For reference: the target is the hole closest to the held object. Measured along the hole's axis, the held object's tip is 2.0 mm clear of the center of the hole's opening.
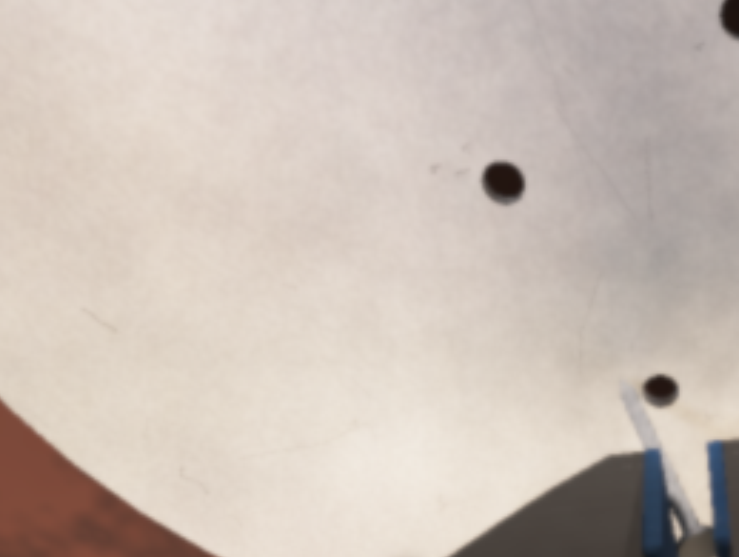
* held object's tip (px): [621, 380]
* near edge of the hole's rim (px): [661, 374]
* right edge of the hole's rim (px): [679, 391]
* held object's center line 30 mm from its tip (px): [697, 540]
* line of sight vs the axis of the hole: 28.6°
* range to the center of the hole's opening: 12.2 cm
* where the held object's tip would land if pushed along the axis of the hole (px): [622, 372]
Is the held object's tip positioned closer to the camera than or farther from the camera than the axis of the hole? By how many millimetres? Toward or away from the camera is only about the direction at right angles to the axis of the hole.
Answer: closer, 2 mm
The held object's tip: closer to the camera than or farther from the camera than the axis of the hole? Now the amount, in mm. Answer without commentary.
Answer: closer, 2 mm
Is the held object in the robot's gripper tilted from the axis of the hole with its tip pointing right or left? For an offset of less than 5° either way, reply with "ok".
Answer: left
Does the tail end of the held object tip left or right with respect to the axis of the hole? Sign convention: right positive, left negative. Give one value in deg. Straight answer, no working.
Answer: 15.6
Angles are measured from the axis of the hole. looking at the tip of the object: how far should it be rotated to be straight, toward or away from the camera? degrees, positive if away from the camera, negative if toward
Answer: +3.9°
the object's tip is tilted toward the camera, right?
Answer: yes
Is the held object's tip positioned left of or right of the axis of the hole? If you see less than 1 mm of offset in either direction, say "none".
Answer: left
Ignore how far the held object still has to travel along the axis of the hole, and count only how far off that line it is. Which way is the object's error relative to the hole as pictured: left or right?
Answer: Left
